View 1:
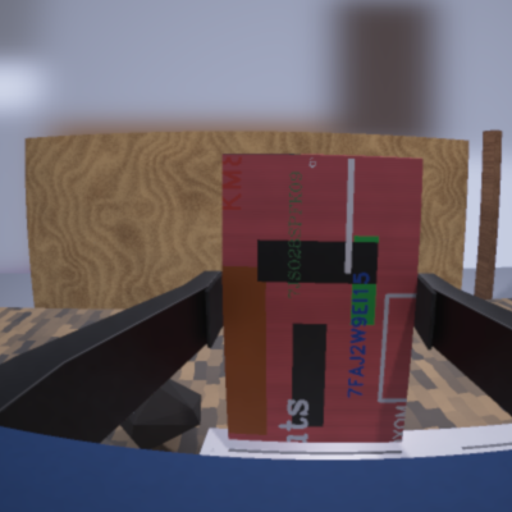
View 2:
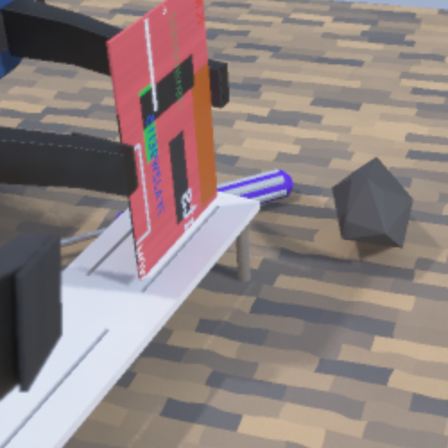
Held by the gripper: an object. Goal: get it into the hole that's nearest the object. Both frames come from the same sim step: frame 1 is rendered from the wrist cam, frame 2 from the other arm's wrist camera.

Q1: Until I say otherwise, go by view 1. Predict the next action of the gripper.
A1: It's lined up and straight, so push it straight in.
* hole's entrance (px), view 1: [315, 453]
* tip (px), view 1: [315, 442]
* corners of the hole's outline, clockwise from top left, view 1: [230, 448], [400, 450], [401, 453], [229, 451]
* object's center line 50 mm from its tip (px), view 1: [319, 286]
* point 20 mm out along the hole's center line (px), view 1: [316, 398]
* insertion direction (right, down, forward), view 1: [-0.02, 0.99, 0.16]
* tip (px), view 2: [180, 236]
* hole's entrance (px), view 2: [181, 246]
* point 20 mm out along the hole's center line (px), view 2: [177, 199]
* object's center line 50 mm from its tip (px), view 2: [168, 111]
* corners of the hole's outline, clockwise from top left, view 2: [215, 206], [219, 207], [144, 291], [139, 290]
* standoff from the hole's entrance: 4.3 mm
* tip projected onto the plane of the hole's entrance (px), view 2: [181, 245]
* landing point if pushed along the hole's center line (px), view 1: [315, 453]
